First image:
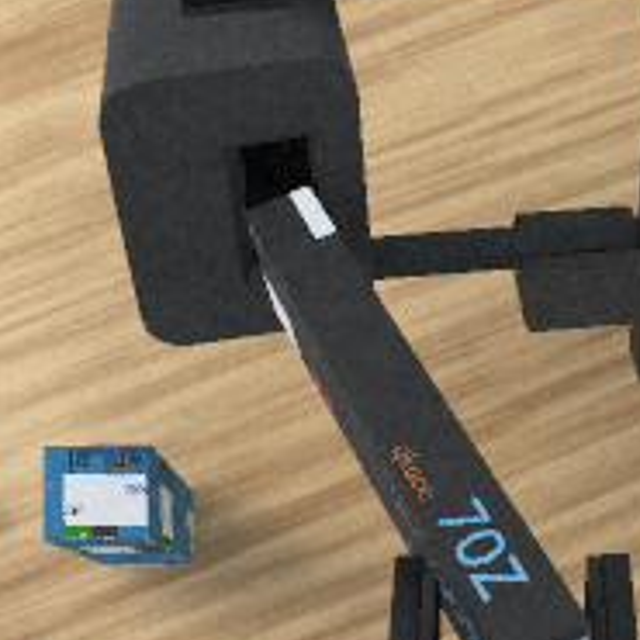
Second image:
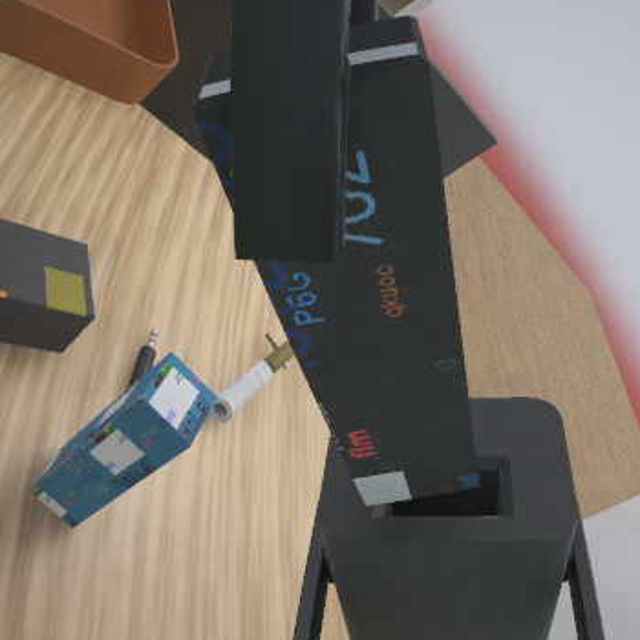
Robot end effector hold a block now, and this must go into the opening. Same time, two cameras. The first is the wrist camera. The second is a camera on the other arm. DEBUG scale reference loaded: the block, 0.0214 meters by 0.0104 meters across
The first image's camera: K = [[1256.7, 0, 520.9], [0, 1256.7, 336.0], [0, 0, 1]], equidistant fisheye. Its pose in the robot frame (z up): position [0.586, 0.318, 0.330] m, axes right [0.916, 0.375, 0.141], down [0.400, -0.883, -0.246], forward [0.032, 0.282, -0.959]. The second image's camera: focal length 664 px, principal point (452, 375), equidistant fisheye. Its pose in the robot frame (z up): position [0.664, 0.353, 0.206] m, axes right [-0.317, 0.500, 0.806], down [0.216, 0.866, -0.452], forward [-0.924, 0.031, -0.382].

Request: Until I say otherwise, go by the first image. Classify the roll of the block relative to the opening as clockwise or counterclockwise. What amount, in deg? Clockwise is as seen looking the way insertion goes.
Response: Counterclockwise, 7°
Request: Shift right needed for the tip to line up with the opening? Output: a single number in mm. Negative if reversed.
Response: 0.0
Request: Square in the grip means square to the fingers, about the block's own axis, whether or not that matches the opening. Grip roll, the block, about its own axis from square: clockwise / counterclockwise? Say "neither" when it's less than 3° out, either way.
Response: Counterclockwise
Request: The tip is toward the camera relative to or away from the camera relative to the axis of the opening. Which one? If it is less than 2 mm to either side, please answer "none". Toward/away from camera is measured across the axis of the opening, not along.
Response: Away
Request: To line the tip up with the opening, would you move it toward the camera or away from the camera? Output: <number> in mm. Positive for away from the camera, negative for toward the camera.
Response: -4.5
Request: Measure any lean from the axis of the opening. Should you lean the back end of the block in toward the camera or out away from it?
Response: toward
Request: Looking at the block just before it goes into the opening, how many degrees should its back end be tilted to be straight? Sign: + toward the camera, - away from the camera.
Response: +5°
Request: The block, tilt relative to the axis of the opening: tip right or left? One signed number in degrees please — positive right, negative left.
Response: -15
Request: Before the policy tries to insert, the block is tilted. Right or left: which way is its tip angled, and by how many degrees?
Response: Left, 15 degrees
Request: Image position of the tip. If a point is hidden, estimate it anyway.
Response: (289, 247)
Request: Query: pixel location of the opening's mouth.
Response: (283, 210)
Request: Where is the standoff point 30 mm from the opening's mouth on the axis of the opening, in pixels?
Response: (301, 330)
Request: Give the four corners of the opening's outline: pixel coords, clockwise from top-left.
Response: (237, 153), (314, 142), (327, 263), (255, 274)
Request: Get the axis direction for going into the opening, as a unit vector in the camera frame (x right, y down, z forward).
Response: [-0.23, -0.63, 0.74]
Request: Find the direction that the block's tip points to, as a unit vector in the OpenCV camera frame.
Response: [-0.47, -0.63, 0.62]
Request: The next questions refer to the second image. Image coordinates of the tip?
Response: (419, 474)
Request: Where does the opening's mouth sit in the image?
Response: (443, 486)
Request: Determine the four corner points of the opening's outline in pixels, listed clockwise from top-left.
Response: (387, 463), (500, 463), (503, 509), (383, 510)
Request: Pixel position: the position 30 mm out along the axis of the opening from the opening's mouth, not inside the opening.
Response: (441, 368)
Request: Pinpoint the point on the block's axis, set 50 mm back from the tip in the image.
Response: (371, 302)
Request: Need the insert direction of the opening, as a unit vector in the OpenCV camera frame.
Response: [0.00, 0.76, 0.65]
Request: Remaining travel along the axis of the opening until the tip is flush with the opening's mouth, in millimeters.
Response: 3.7 mm
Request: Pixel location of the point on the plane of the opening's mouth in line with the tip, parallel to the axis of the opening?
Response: (420, 486)
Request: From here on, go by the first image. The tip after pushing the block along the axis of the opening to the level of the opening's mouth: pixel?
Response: (287, 233)
